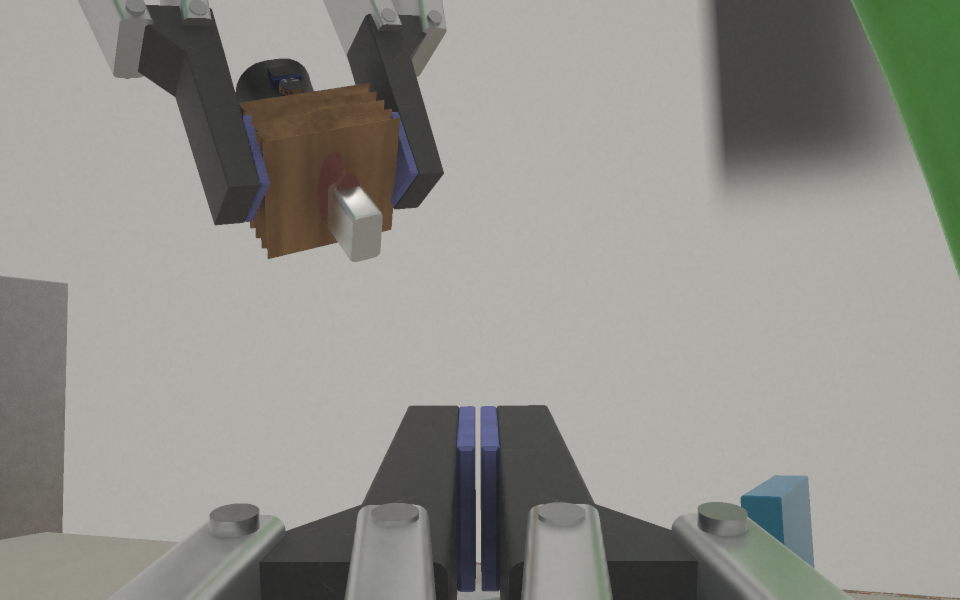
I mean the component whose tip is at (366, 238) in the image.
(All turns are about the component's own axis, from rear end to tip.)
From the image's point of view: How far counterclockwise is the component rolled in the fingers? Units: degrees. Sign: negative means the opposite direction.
8

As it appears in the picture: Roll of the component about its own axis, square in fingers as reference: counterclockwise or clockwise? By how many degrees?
8° counterclockwise

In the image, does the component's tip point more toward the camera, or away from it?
Toward

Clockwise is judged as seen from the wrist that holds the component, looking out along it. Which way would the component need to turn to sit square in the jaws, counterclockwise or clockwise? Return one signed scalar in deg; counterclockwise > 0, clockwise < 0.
8
